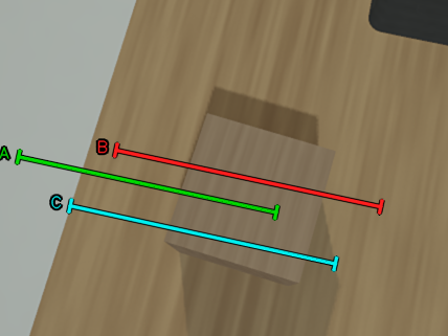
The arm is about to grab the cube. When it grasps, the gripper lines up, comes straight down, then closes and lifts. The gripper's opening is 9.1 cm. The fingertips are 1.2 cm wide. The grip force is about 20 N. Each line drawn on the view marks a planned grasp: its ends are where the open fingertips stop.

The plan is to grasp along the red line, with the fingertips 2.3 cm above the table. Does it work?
Yes
